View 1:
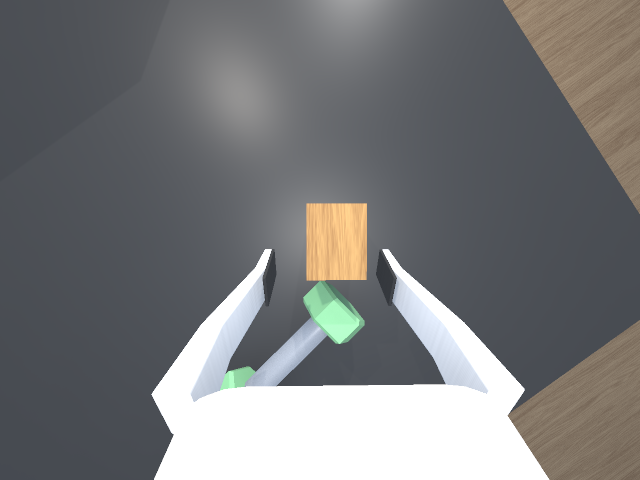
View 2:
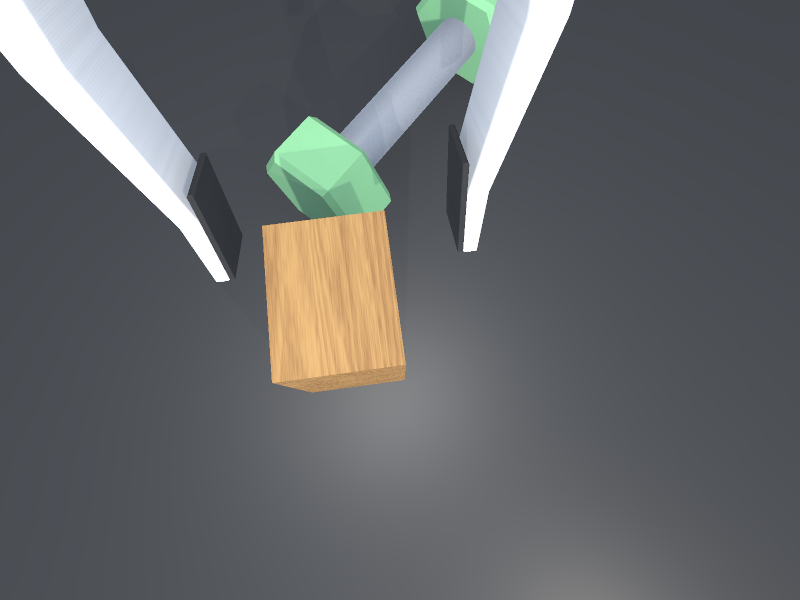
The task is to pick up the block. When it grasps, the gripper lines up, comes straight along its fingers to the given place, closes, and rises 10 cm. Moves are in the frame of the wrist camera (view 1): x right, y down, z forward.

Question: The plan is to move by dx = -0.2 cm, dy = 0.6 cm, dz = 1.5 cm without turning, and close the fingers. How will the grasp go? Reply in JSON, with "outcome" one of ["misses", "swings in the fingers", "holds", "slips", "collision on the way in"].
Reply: {"outcome": "holds"}

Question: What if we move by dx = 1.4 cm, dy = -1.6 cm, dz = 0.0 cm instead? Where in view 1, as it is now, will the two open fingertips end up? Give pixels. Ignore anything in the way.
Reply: (293, 240) and (395, 240)

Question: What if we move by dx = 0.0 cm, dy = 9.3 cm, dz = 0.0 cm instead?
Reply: (275, 384) and (377, 383)

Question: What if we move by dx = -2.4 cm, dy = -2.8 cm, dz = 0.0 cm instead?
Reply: (243, 224) and (346, 225)

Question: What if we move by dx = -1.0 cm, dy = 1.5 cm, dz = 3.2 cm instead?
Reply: (271, 275) and (357, 275)
